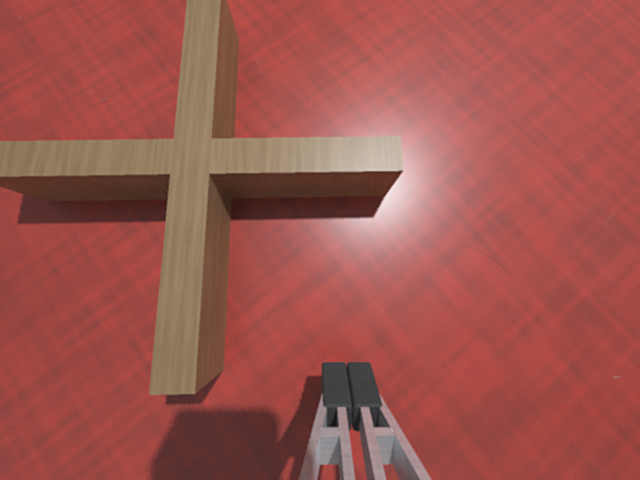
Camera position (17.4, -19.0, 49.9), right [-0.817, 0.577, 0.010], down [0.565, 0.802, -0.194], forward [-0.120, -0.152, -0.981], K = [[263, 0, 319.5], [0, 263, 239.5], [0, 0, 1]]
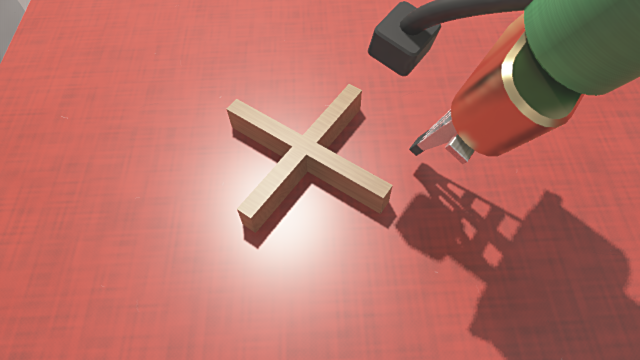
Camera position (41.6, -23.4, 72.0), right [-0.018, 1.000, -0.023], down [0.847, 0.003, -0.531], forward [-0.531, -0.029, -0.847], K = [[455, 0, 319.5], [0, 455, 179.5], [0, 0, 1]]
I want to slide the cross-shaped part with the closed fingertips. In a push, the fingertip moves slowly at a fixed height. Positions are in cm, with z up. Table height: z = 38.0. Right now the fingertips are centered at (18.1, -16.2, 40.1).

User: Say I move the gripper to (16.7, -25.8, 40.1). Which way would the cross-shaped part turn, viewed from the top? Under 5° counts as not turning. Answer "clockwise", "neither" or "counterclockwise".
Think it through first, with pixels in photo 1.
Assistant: The push goes from (345, 372) to (233, 143).
In photo 1, it goes mostly up.
The center of mass is at (205, 171). Projected to the push's height, it's at (197, 163).
The push's line passes right of the center of mass.
Pushing up, right of the center of mass, turns it counterclockwise.
Answer: counterclockwise

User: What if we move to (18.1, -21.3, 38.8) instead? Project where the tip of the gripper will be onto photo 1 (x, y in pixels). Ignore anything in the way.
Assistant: (270, 256)

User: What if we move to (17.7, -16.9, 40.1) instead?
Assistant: (344, 346)

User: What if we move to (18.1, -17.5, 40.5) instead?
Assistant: (323, 341)

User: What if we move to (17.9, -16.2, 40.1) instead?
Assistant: (350, 369)

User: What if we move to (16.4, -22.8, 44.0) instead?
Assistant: (258, 139)
